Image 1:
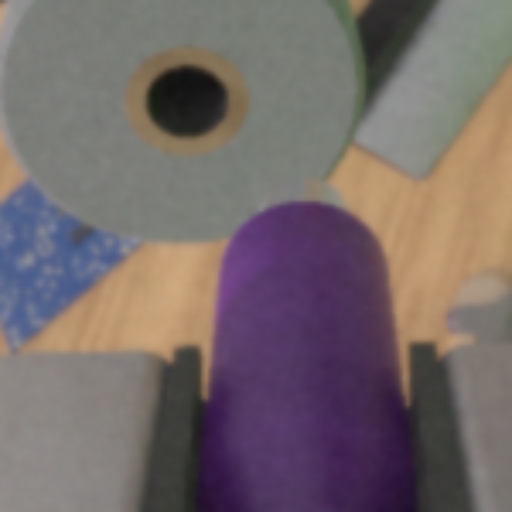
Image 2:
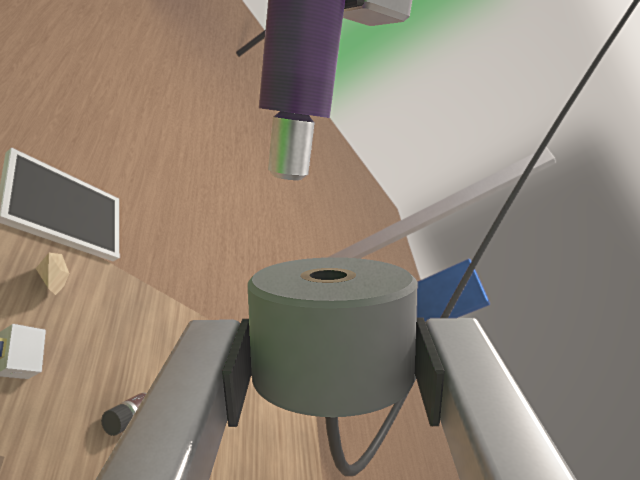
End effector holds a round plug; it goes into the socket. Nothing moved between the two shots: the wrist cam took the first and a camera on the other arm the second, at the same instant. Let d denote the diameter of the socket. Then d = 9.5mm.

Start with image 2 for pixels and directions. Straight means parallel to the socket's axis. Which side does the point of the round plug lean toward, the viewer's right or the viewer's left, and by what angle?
The viewer's left, 8°
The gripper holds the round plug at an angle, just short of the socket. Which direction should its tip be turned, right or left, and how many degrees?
Right, 8 degrees
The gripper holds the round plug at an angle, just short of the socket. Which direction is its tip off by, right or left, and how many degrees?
Left, 8 degrees
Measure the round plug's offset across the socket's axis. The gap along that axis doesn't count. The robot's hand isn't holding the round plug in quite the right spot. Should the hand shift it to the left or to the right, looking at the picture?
It should shift it to the right.
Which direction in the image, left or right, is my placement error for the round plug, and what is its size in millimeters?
Left, 9.2 mm
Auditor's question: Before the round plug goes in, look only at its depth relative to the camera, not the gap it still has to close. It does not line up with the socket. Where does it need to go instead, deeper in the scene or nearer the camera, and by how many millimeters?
Deeper in the scene, 6.4 mm
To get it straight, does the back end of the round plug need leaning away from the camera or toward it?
Away from the camera
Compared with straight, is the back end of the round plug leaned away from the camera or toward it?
Toward the camera
